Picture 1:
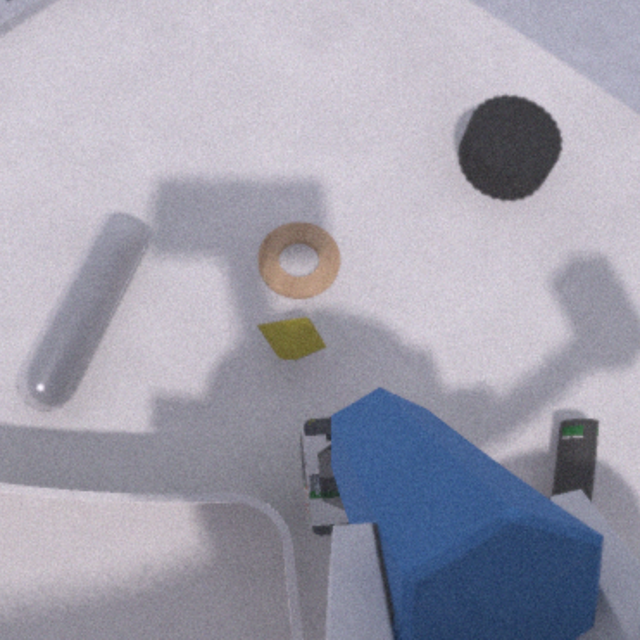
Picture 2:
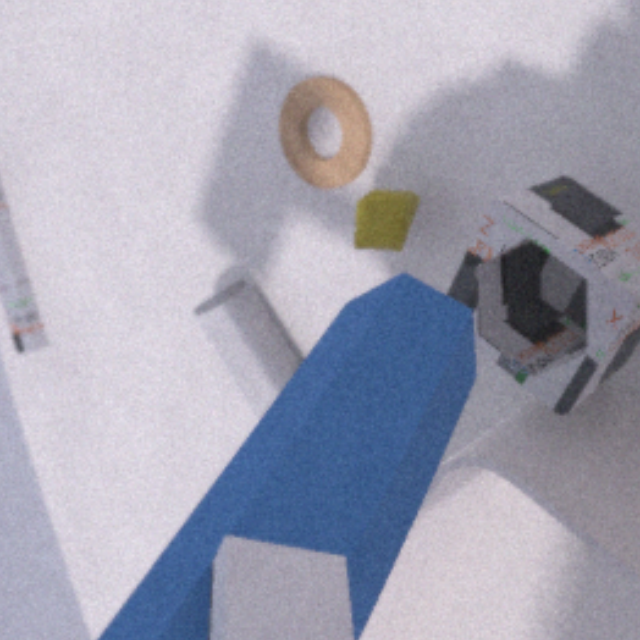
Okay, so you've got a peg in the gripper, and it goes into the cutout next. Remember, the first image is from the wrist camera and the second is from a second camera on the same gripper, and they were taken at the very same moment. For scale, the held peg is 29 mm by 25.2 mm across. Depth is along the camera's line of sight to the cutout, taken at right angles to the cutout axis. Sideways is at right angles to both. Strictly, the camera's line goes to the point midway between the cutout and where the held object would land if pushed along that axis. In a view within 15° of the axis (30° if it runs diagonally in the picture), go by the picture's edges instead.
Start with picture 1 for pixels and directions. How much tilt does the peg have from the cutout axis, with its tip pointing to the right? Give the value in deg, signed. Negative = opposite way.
0
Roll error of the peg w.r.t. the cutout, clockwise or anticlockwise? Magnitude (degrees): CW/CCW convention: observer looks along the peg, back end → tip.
Clockwise, 4°
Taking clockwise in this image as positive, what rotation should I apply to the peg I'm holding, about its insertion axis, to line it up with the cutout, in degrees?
-4°
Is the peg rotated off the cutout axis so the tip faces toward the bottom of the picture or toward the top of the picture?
Up
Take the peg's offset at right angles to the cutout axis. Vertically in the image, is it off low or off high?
High
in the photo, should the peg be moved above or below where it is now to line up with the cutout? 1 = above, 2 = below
2
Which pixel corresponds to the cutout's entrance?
(365, 472)
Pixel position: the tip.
(379, 437)
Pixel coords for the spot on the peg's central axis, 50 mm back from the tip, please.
(421, 496)
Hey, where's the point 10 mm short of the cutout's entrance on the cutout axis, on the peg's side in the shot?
(369, 470)
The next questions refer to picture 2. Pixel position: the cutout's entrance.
(530, 308)
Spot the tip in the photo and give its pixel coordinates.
(413, 336)
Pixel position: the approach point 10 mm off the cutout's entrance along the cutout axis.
(508, 321)
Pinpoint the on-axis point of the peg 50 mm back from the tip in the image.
(316, 503)
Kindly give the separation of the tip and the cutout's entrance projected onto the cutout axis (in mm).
35.5 mm
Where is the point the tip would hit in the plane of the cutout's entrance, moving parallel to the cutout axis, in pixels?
(503, 289)
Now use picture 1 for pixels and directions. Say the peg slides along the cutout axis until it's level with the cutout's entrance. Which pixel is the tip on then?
(362, 449)
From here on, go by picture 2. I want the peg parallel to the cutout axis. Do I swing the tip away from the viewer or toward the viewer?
Toward
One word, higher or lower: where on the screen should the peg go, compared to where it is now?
lower
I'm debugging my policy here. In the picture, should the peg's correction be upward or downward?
Downward
